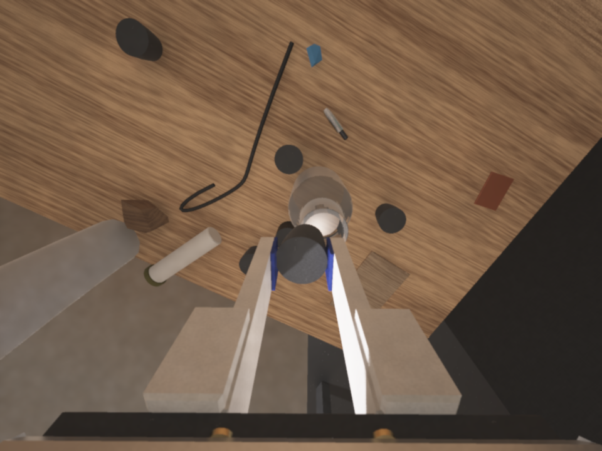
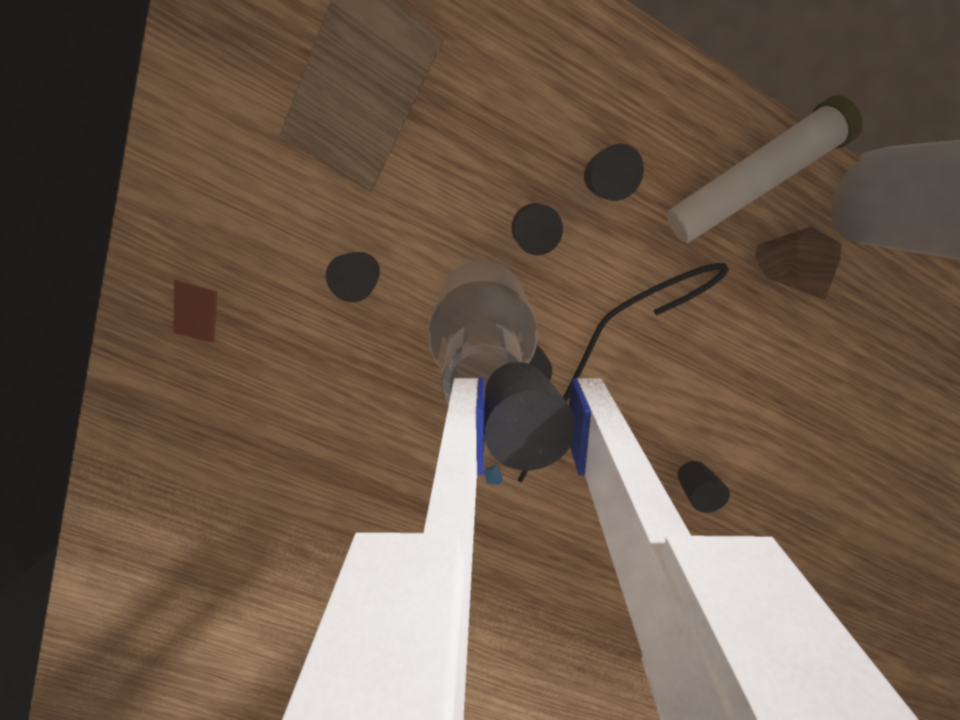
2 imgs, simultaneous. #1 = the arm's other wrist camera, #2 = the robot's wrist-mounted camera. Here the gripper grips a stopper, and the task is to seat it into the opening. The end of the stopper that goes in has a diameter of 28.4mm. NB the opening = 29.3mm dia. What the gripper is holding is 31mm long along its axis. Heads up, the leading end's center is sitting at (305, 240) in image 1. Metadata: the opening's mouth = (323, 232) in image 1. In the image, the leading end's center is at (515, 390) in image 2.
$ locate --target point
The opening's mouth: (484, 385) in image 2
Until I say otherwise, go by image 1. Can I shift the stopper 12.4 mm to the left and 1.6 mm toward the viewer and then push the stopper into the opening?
Not yet. That move goes the wrong way. Tilt the stopper's tail end 4° to the right, pivoting on its leading end. Move the stopper 12.4 mm to the right and 1.6 mm toward the viewer. Then slide it straight in.
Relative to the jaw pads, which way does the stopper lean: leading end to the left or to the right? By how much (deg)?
Right, 6°
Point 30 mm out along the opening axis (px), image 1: (325, 249)
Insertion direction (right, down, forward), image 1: [0.03, -0.34, 0.94]
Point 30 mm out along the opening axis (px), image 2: (485, 420)
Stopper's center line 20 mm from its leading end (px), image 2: (524, 415)
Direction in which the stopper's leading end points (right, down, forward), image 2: [-0.08, -0.38, 0.92]
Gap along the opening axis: 10.7 mm
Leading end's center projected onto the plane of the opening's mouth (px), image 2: (513, 379)
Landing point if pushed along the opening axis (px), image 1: (306, 235)
